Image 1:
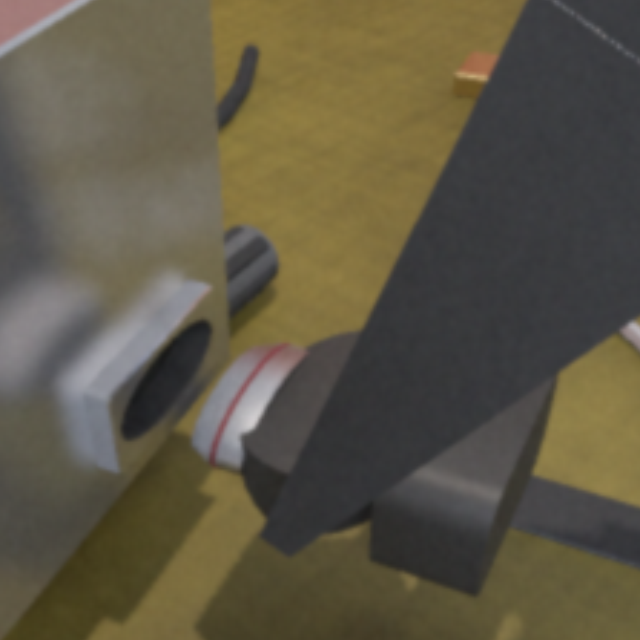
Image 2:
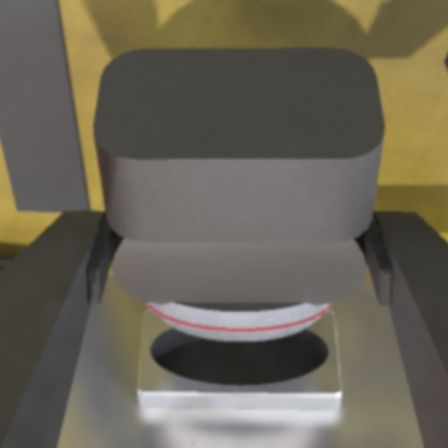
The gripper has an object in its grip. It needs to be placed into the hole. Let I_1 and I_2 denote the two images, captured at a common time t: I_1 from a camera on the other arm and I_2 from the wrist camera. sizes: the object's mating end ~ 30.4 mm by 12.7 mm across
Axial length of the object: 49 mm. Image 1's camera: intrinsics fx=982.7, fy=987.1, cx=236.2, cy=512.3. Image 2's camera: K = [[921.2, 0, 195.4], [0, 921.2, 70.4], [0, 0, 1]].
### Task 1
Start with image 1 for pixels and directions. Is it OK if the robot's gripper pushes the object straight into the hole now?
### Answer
Yes. It's lined up and straight, so push it straight in.
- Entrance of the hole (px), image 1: (169, 378)
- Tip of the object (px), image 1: (229, 396)
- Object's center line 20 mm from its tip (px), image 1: (341, 429)
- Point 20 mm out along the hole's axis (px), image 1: (275, 409)
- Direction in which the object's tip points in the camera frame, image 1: [-0.89, -0.30, 0.34]
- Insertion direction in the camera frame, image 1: [-0.89, -0.30, 0.34]
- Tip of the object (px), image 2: (238, 312)
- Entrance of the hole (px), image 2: (239, 350)
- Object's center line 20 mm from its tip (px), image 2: (238, 237)
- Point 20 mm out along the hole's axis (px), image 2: (238, 282)
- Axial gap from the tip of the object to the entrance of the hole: 11.6 mm
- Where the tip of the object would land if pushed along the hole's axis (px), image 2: (239, 350)
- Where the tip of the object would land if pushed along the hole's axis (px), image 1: (169, 378)
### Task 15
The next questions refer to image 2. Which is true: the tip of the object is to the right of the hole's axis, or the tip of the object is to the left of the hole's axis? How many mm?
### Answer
0.0 mm
